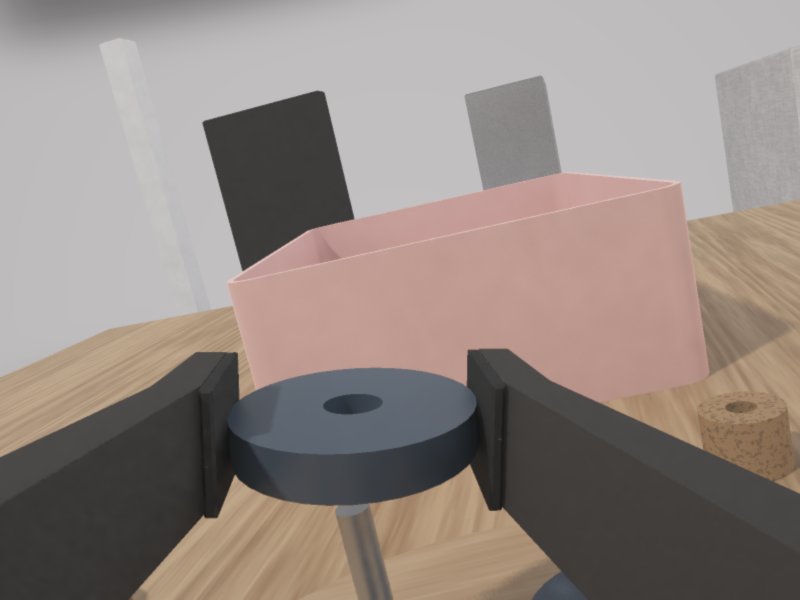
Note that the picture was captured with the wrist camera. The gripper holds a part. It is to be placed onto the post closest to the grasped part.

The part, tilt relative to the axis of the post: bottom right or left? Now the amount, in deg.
Left, 10 deg

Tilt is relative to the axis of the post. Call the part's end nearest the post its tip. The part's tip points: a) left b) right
a

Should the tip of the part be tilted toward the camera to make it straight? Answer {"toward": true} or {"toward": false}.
{"toward": true}

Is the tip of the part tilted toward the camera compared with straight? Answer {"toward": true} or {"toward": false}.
{"toward": false}

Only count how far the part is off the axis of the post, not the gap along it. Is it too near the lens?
Yes

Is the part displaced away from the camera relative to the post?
No

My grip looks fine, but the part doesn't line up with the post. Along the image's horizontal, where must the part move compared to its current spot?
To the left of it.

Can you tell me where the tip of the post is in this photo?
[352, 507]

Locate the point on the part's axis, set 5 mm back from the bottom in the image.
[354, 420]

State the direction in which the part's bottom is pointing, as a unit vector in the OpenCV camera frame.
[0.05, 0.98, 0.20]

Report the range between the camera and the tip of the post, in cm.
13.3 cm

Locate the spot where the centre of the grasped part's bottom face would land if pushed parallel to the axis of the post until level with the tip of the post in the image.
[372, 513]

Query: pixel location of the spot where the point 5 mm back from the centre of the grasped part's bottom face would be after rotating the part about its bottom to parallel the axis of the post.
[348, 421]
